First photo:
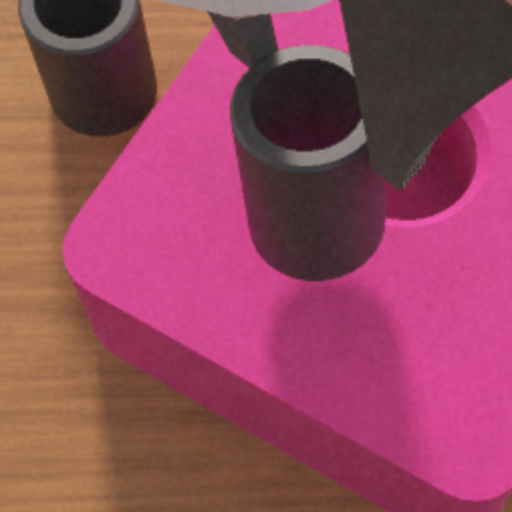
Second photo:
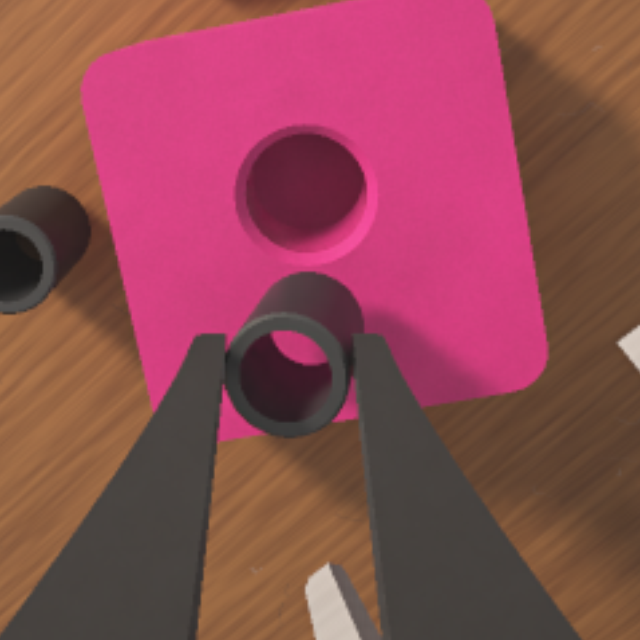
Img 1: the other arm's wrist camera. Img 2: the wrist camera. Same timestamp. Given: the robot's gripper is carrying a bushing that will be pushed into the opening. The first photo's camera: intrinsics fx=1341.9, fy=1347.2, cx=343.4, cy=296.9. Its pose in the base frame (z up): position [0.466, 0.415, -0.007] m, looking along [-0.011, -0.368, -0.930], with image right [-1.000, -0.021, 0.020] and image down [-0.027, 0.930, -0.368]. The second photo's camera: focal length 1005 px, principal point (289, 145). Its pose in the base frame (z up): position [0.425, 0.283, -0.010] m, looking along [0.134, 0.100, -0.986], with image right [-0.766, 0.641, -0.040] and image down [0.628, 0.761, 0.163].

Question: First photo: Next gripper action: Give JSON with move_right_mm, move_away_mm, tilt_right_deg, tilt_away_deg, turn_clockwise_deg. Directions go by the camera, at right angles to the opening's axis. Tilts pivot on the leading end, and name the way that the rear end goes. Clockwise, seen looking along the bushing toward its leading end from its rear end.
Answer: {"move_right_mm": 12.8, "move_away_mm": 18.6, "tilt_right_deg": 3, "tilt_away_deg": -7, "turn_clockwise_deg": 0}
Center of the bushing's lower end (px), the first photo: (317, 221)
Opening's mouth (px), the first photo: (405, 148)
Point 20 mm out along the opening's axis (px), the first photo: (413, 84)
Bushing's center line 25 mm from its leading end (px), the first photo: (308, 122)
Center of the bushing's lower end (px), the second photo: (309, 325)
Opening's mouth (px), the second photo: (306, 195)
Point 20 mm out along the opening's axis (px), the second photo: (303, 220)
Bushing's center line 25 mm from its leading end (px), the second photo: (289, 368)
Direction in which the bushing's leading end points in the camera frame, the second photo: [0.15, -0.10, 0.98]
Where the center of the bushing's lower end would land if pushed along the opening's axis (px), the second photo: (310, 308)
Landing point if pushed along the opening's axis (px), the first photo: (316, 247)
